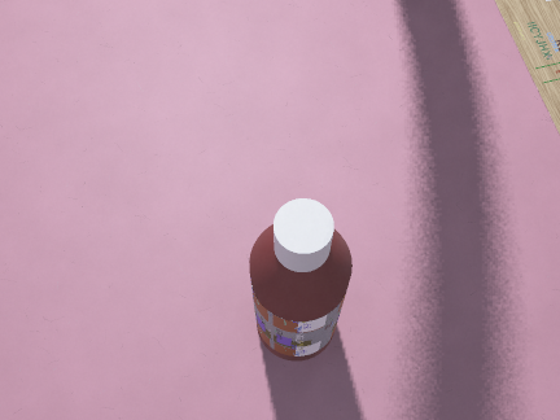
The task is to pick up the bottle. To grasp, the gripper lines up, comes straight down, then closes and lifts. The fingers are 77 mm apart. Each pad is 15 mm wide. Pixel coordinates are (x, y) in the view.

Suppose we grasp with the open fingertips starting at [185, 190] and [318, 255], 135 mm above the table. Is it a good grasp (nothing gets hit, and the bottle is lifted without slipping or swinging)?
No
